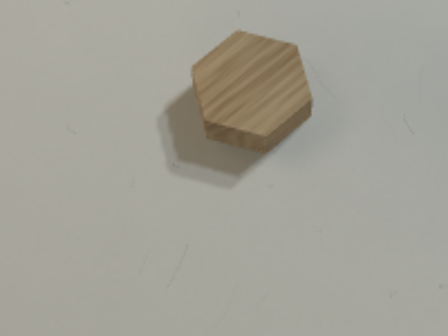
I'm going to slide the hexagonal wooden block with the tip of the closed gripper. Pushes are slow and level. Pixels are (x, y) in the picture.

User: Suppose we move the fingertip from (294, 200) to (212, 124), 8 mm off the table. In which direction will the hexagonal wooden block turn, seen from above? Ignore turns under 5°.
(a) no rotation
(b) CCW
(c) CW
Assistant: c
